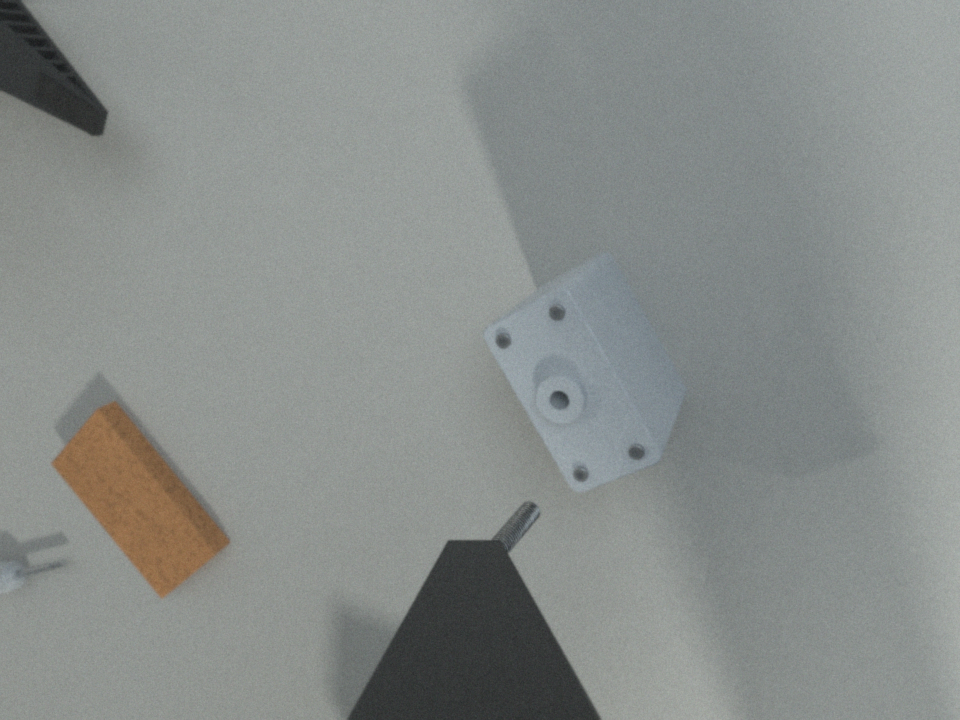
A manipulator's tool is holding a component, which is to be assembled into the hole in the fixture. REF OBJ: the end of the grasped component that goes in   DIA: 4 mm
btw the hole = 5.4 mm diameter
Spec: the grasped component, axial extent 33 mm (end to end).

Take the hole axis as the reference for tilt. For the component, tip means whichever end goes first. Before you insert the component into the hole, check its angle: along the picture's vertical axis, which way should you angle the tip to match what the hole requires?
Down
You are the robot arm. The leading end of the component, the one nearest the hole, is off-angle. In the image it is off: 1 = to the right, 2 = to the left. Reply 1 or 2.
1
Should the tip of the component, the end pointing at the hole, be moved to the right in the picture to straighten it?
No
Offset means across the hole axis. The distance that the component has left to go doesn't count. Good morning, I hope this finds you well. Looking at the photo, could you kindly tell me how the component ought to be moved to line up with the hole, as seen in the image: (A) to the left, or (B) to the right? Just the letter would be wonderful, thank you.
A
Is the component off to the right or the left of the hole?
It's off to the right.
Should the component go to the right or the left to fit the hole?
It should go to the left.
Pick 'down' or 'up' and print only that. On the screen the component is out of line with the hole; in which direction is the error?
up
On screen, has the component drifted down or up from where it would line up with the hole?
Up
